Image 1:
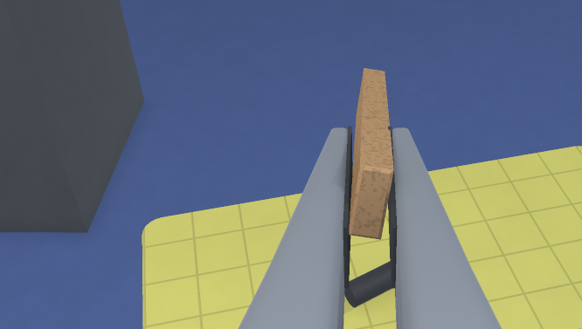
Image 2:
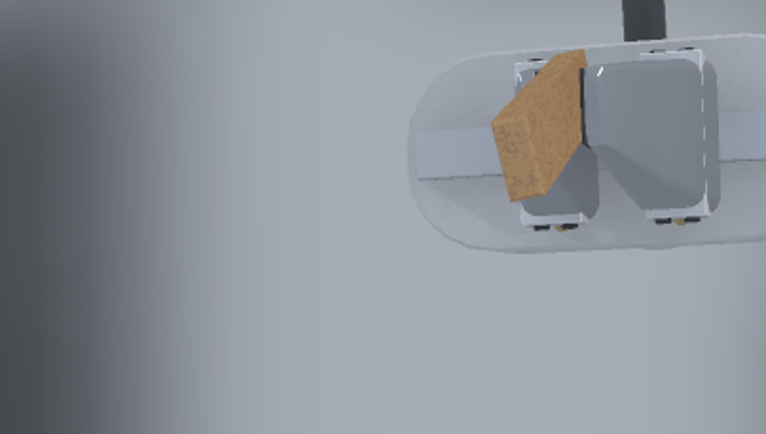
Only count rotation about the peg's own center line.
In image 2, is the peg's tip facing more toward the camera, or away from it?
Toward
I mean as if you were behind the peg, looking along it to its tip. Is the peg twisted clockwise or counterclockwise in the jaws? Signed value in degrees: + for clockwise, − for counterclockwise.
+9
